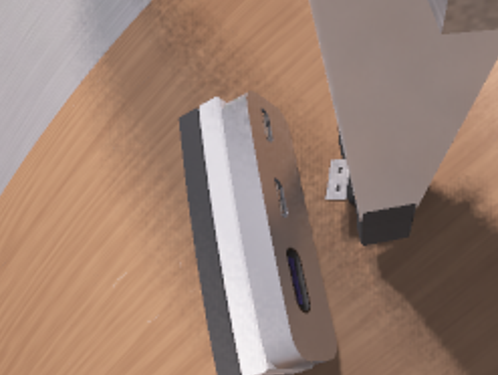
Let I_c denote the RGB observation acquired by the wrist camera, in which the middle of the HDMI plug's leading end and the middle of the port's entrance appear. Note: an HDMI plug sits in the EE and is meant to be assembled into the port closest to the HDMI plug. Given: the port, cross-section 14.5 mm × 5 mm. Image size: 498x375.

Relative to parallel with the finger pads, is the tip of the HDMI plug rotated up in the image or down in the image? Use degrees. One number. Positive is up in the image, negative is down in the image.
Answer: 20

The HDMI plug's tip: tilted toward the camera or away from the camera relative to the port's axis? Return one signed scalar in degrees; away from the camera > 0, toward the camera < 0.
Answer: 11

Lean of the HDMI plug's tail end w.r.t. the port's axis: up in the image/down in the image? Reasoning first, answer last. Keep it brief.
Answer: Tip at (331, 181)
10 mm back along its center line: (357, 180)
If it were straight, that would be at (357, 171)
The difference has a component of 8.9 px down in the image
At about 3.04 px/mm, that's 8.9 / 3.04 = 2.9 mm
Its tail end leans asin(2.9 / 10) = 17° that way, so its tip points up in the image
So: Down

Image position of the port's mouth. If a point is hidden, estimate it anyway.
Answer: (281, 198)

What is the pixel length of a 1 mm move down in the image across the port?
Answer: 2.9

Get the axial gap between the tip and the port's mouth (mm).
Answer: 17.9 mm

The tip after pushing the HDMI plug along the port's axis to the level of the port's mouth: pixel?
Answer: (286, 200)
